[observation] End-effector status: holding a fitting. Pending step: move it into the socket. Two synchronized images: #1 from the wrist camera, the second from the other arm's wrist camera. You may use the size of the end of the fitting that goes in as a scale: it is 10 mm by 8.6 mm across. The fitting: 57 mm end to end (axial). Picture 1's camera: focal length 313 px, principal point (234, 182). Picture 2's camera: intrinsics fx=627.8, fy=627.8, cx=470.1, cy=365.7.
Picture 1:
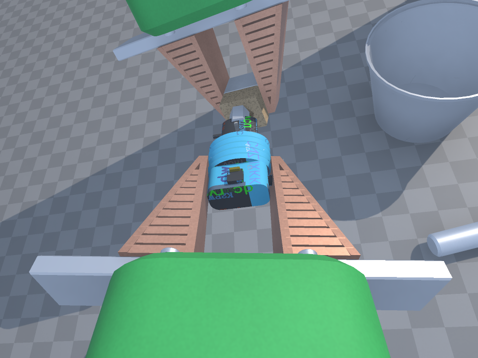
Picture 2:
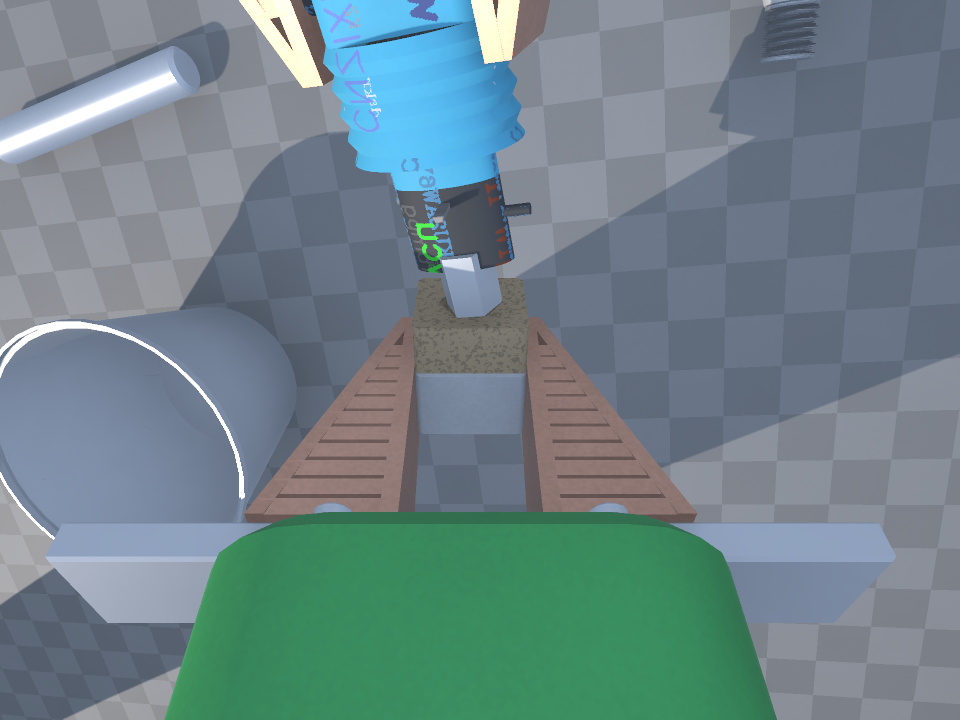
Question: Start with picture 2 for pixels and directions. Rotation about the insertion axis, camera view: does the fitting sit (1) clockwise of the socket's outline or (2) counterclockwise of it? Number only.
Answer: 1
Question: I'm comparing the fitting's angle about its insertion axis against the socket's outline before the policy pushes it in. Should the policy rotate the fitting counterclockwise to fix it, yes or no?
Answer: Yes.
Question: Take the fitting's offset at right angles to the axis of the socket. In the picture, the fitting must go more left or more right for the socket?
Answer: More left
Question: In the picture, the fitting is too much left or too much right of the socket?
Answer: Too much right
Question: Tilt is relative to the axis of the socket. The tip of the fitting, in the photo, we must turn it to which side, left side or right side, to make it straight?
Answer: left
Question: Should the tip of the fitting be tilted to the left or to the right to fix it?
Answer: The tip should be tilted to the left.
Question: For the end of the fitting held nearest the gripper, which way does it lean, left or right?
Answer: left
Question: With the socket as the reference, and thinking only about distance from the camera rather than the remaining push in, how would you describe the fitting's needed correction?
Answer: Further from the camera
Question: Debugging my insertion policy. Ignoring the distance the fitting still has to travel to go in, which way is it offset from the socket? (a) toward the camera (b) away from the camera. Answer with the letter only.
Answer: a
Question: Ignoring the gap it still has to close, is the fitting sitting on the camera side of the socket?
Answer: Yes
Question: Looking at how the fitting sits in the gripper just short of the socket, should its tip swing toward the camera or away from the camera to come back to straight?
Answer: Its tip should swing 2° toward the camera.
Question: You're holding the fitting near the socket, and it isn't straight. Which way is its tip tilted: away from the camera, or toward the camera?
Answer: away
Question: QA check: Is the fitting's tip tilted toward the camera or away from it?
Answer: The tip is tilted 2° away from the camera.
